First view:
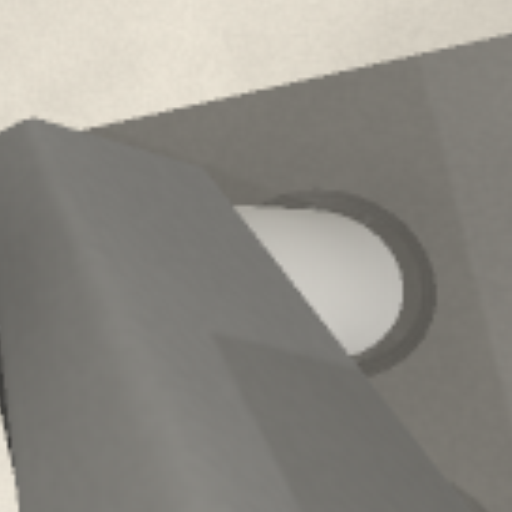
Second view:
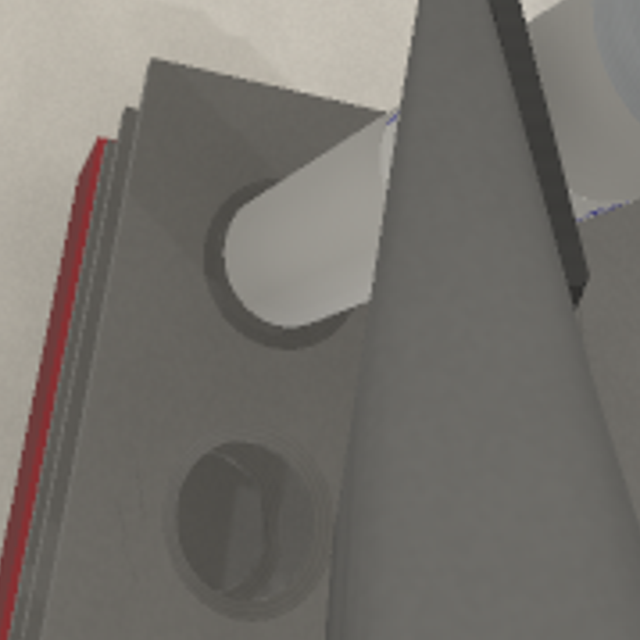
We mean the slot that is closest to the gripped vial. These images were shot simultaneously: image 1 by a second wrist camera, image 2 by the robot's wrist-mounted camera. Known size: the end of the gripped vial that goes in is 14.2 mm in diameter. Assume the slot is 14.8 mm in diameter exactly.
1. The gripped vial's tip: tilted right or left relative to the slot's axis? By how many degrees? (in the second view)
Left, 6 degrees
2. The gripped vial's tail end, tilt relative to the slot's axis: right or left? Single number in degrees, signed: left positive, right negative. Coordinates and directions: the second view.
-6
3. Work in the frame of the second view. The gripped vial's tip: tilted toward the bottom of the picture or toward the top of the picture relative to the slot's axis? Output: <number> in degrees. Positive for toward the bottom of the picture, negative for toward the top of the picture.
0
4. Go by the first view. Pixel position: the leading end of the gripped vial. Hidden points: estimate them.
[316, 284]
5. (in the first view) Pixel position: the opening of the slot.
[323, 284]
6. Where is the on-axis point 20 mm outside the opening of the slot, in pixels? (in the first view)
[229, 296]
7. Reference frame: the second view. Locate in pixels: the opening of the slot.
[282, 262]
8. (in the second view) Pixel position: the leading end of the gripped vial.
[282, 259]
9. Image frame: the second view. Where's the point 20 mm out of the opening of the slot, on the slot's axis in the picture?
[325, 231]
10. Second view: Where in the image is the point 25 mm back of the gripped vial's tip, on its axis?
[362, 219]
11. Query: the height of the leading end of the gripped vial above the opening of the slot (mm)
0.8 mm
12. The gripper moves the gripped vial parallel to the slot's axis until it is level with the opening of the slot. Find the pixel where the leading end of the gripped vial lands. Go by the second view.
[280, 260]
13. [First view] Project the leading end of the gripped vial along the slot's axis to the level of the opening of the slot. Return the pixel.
[319, 284]
